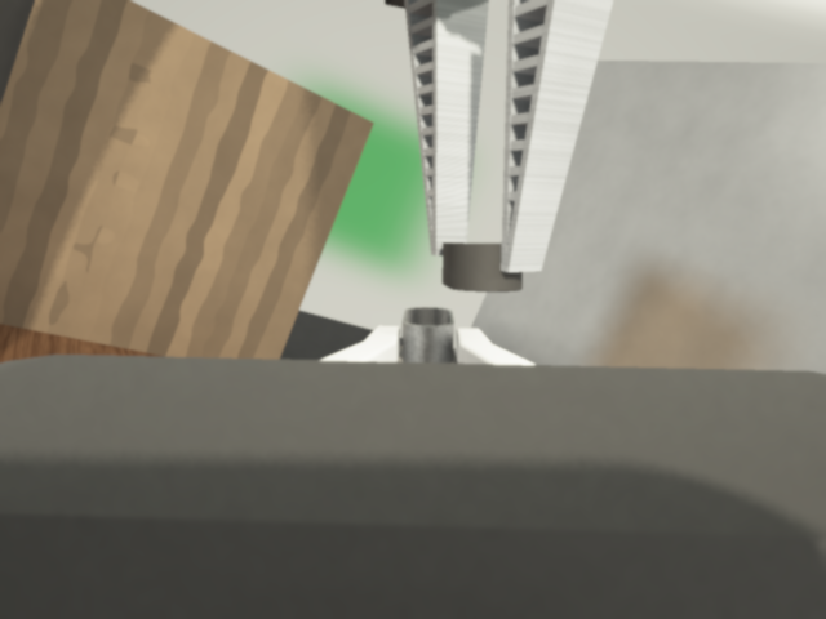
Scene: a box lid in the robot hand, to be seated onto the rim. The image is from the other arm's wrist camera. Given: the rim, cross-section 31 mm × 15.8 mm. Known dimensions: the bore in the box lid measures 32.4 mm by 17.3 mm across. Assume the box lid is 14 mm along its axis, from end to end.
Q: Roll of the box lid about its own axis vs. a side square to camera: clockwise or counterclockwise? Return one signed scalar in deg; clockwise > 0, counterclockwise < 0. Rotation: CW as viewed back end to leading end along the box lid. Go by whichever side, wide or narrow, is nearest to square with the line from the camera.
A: -11

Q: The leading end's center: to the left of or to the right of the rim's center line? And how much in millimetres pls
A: 16.1 mm right

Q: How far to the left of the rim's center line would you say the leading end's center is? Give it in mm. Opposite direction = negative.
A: -16.1

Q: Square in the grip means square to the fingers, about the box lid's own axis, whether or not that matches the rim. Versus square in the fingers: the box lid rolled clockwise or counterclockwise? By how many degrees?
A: 23° clockwise

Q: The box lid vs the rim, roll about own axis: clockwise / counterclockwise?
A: counterclockwise

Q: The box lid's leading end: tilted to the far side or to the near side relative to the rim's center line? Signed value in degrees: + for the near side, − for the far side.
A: +4
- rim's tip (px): (428, 316)
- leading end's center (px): (480, 286)
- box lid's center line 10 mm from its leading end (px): (480, 255)
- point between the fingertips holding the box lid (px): (481, 262)
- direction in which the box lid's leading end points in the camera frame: [-0.01, 0.99, 0.12]
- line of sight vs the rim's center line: 78°
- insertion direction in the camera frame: [-0.01, 0.98, 0.19]
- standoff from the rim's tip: 9.5 mm
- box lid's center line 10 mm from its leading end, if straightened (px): (481, 255)
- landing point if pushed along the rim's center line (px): (479, 316)
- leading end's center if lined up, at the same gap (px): (428, 286)
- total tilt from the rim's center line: 4°
